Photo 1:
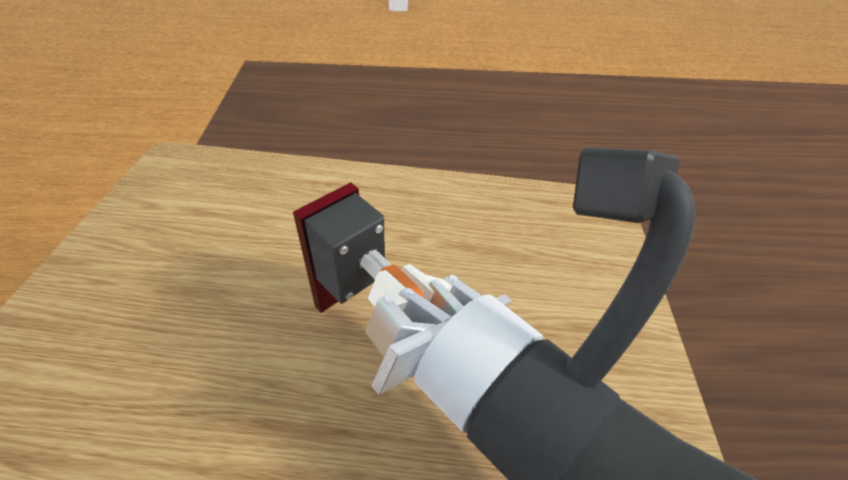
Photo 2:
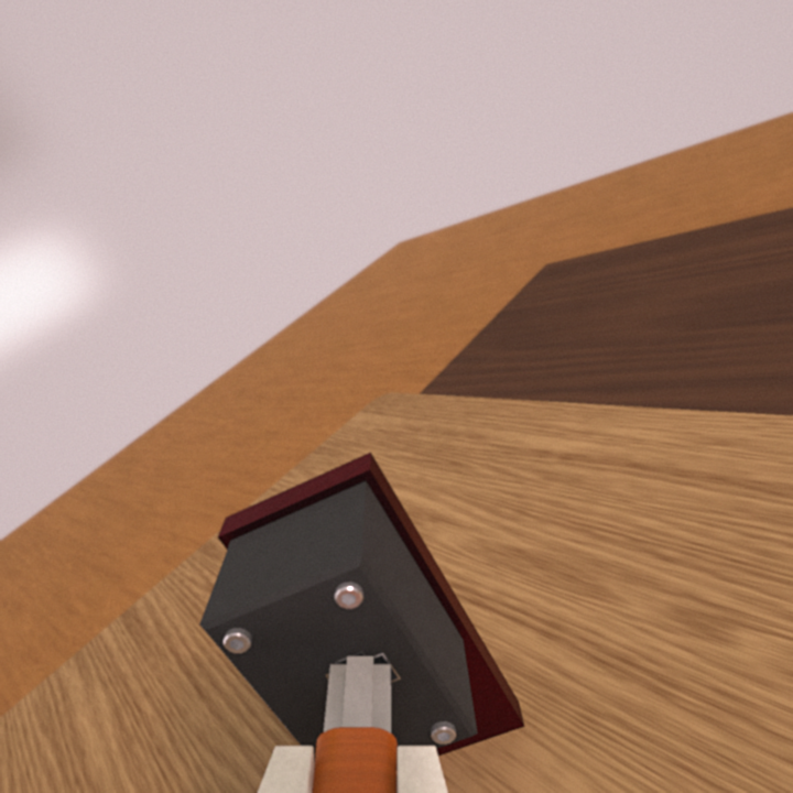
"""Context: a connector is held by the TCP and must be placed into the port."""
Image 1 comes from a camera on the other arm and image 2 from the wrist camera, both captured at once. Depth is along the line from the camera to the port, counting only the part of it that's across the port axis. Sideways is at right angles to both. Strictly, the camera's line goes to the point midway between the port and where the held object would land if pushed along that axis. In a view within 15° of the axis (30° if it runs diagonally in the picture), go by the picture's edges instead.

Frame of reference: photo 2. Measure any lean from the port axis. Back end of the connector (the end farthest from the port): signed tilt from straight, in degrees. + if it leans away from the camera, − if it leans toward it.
3°
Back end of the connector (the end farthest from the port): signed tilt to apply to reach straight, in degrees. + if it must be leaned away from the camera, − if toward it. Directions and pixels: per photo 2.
-3°
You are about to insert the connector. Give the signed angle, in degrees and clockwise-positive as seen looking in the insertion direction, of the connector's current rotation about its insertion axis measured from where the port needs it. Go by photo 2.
+27°
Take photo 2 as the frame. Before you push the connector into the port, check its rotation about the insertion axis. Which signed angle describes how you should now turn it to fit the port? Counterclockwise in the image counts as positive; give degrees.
+27°
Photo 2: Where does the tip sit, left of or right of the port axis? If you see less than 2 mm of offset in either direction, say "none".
none
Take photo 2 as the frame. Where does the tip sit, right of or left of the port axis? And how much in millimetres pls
Left, 0.5 mm
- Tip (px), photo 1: (369, 257)
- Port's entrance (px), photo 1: (368, 258)
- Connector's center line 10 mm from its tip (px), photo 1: (379, 268)
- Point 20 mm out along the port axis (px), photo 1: (391, 278)
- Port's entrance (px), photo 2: (363, 676)
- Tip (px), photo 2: (360, 675)
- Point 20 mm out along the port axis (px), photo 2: (359, 777)
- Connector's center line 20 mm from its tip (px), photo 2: (356, 780)
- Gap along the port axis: 0.3 mm
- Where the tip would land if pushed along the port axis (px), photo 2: (361, 673)
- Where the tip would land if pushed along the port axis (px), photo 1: (368, 257)
